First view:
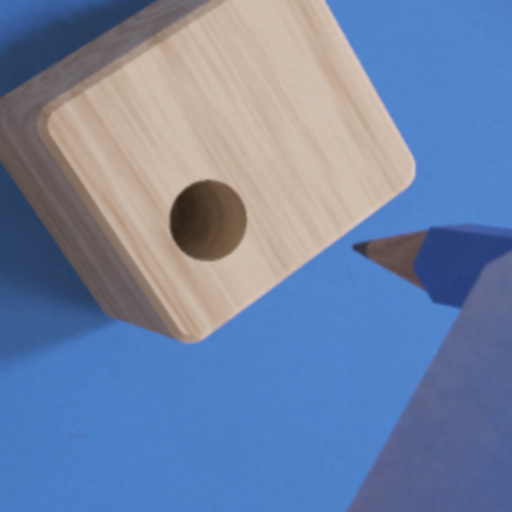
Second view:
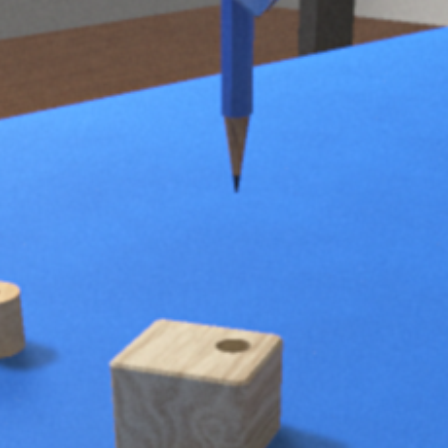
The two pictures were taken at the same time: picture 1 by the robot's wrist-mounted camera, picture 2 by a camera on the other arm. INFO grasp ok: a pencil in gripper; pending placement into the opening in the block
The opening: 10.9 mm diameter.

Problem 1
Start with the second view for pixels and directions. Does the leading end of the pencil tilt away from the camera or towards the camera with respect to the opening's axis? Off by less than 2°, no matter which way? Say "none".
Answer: none

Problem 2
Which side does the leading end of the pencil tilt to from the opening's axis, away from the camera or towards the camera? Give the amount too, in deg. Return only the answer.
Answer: towards, 0.4°

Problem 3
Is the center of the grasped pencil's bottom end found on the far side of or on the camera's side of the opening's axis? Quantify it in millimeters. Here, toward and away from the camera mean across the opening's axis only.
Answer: camera's side, 0.5 mm
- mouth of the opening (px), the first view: (208, 220)
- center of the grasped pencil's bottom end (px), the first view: (355, 247)
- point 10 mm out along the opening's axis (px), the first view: (237, 225)
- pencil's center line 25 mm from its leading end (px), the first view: (475, 267)
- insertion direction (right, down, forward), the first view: [-0.55, -0.09, 0.83]
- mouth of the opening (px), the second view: (233, 345)
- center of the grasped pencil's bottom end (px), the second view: (236, 192)
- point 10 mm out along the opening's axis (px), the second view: (233, 313)
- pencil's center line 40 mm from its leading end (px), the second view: (237, 32)
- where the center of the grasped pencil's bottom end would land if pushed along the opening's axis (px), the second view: (235, 346)
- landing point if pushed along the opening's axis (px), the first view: (202, 222)

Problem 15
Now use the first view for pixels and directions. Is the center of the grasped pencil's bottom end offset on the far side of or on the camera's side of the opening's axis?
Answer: camera's side

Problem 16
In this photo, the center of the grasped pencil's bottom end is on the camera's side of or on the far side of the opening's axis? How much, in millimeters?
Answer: camera's side, 0.8 mm
